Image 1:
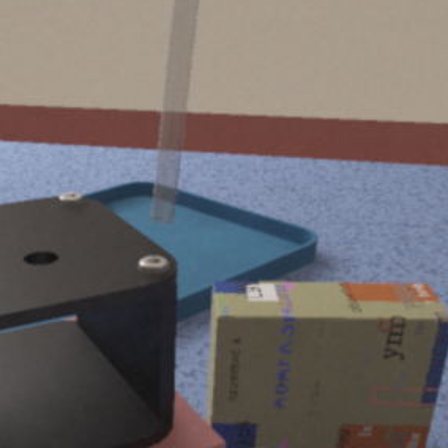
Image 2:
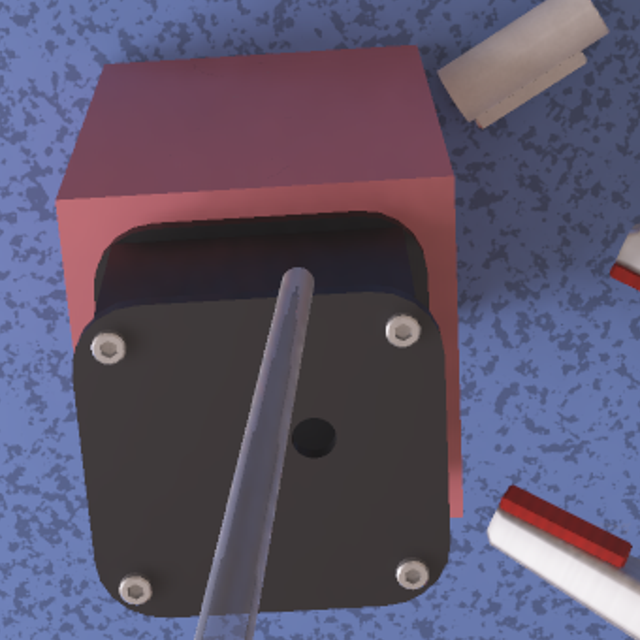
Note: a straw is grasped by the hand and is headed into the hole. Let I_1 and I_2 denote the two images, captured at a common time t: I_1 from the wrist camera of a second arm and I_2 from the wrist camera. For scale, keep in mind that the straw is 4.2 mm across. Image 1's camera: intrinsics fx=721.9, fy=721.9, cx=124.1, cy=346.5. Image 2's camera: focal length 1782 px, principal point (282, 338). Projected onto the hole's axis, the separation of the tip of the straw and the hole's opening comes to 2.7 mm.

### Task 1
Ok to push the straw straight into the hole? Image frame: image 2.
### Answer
Not yet. Swing the straw's tail end 3 degrees to the right and 8 degrees further from the camera, pivoting on its tip. Move the straw 1.5 mm to the right and 23.9 mm further from the camera. Then guide it straight in.
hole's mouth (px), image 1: (41, 258)
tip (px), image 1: (162, 220)
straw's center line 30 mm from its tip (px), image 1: (181, 45)
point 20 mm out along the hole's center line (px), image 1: (32, 141)
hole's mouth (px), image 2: (314, 438)
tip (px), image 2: (298, 283)
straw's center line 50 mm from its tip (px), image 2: (273, 400)
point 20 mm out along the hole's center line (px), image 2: (316, 508)
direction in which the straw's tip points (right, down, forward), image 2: [0.06, -0.27, 0.96]
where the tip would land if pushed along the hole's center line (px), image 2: (297, 275)
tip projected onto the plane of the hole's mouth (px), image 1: (162, 234)
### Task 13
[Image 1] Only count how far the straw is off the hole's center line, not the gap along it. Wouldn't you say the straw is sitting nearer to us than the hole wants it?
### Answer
No
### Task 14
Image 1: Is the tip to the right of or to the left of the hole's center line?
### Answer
right
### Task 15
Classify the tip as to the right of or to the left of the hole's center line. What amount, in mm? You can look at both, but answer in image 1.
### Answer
right, 21.9 mm
